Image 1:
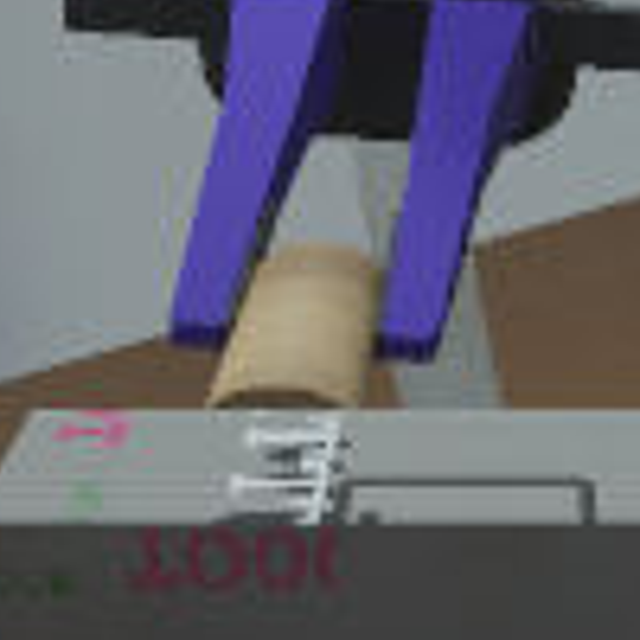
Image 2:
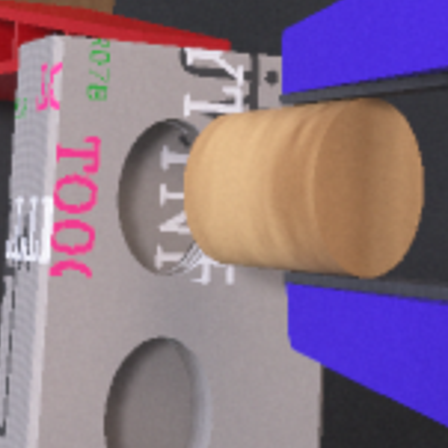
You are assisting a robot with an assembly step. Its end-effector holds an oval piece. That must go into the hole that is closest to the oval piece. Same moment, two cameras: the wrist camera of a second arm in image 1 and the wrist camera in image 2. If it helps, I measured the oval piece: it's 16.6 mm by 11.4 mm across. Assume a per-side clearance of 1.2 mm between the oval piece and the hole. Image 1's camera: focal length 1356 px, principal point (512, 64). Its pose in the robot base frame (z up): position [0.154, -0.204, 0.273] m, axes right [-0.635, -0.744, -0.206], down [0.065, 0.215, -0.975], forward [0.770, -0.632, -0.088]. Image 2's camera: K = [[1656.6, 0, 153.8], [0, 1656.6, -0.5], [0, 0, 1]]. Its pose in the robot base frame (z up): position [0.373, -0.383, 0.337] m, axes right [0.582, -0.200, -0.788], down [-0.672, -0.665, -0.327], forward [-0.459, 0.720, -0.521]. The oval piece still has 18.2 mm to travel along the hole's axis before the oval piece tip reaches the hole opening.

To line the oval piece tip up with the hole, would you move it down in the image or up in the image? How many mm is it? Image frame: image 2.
1.0 mm down

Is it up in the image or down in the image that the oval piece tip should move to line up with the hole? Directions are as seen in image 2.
Down

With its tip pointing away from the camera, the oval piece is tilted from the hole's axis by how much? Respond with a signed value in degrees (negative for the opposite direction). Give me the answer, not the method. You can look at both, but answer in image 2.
0.0
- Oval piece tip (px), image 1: (278, 432)
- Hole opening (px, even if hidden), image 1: (256, 550)
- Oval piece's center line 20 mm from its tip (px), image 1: (305, 332)
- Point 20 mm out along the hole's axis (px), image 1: (290, 422)
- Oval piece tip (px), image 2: (231, 188)
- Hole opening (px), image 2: (171, 197)
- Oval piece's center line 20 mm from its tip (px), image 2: (310, 187)
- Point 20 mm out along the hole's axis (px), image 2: (237, 197)
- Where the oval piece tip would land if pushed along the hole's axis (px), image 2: (171, 189)
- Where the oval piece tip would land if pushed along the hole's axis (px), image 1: (245, 550)
